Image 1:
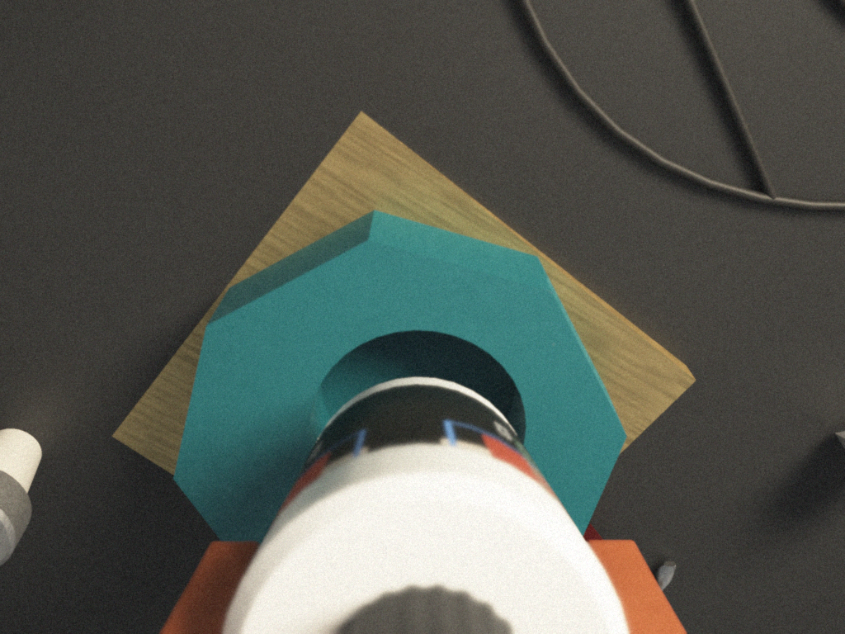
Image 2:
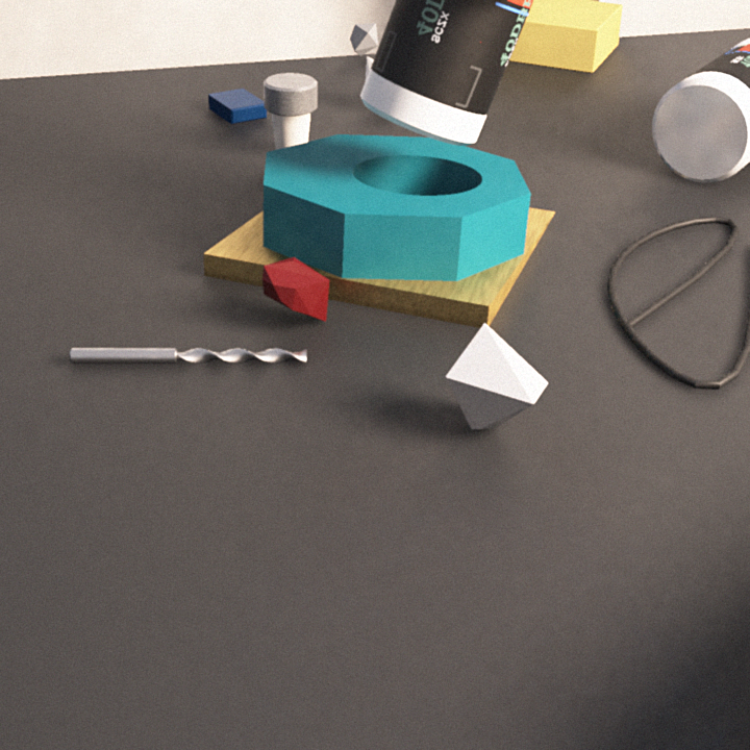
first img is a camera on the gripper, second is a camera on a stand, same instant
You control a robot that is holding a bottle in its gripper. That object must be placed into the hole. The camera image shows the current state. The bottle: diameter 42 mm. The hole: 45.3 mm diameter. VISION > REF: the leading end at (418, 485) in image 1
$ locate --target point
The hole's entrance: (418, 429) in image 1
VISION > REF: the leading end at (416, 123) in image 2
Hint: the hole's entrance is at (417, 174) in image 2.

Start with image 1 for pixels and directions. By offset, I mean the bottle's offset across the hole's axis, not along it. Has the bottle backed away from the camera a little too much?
Yes
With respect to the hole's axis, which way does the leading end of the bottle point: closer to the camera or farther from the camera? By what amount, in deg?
19° farther
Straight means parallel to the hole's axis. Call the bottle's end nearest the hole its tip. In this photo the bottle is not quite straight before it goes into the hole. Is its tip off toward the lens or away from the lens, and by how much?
Away from the lens, 19°
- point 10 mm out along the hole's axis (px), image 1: (417, 454)
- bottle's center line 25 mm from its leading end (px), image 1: (419, 524)
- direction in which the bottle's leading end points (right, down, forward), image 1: [-0.02, -0.06, 1.00]
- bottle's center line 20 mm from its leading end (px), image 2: (438, 67)
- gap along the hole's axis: 18 mm
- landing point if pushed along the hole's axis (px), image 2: (412, 174)
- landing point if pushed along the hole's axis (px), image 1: (418, 436)
